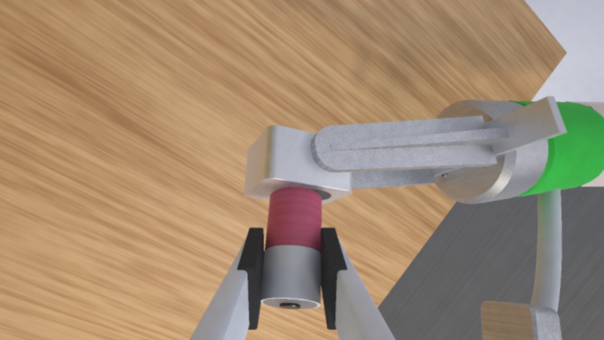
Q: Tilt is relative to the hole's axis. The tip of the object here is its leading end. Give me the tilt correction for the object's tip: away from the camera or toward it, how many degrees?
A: Toward the camera, 12°
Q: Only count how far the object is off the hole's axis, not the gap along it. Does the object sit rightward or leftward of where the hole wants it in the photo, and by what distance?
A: Leftward, 4.5 mm
